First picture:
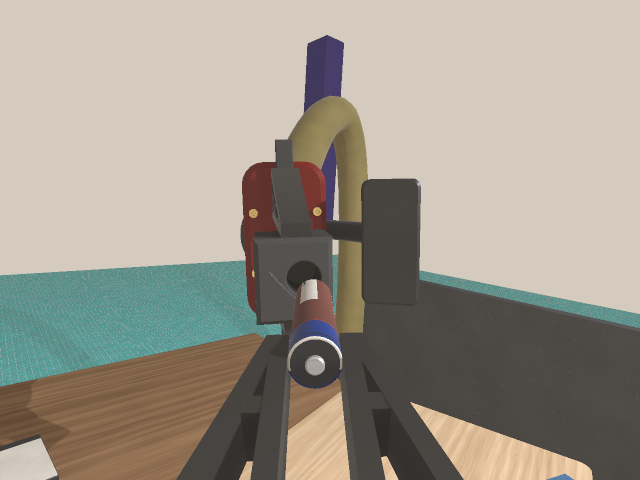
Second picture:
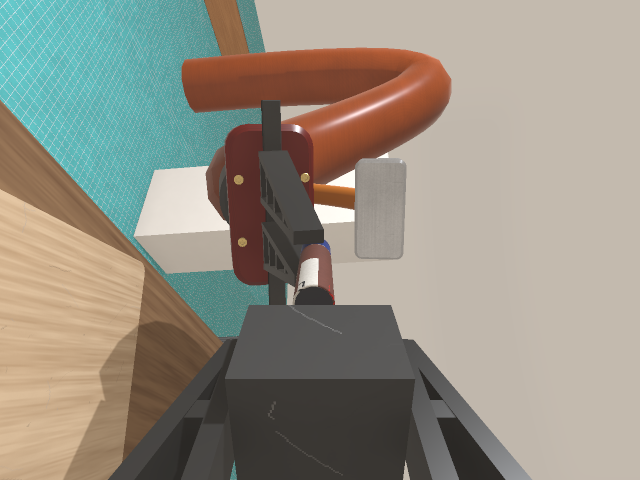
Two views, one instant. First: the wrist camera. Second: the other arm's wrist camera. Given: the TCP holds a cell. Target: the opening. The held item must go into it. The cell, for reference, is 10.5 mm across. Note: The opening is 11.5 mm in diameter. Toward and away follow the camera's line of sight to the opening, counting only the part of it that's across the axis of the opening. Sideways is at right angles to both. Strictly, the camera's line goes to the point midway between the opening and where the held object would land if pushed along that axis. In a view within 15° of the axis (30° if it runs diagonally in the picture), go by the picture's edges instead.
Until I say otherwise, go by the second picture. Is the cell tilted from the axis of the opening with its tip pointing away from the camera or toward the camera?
Toward
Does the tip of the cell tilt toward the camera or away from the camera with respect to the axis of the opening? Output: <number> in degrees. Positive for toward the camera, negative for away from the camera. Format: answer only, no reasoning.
6
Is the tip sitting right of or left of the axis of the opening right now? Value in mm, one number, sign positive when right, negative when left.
-2.6
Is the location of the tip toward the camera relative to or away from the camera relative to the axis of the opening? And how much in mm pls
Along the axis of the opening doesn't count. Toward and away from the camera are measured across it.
1.8 mm toward
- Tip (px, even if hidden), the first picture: (313, 295)
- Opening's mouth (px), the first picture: (303, 278)
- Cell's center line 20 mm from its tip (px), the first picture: (314, 318)
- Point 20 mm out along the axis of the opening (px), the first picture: (310, 295)
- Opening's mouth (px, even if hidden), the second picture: (324, 340)
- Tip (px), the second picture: (313, 304)
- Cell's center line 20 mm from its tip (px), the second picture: (314, 275)
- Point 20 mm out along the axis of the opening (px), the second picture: (323, 293)
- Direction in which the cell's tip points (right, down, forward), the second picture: [0.00, 0.27, -0.96]
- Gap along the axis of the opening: 11.6 mm
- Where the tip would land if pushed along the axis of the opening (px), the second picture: (312, 333)
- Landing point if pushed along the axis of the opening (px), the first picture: (309, 285)
